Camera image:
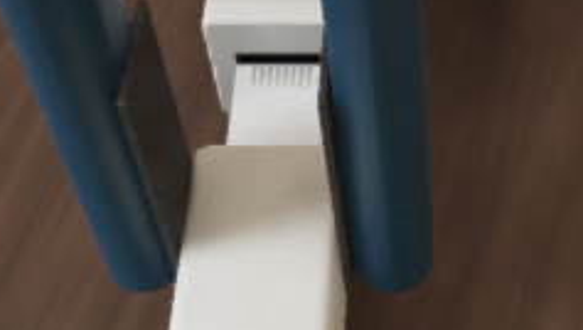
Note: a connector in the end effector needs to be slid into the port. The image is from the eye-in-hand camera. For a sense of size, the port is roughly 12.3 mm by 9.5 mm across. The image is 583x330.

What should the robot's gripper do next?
It's lined up and straight, so slide it straight in.
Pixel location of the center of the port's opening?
(285, 71)
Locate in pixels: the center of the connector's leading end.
(286, 80)
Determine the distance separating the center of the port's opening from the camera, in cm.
17.8 cm
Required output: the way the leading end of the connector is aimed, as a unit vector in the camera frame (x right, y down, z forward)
[0.00, -0.84, 0.55]
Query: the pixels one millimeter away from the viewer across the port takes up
5.1
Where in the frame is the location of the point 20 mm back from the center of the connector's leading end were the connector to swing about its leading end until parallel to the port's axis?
(273, 207)
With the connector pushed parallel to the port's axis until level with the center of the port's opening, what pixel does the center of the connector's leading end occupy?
(286, 71)
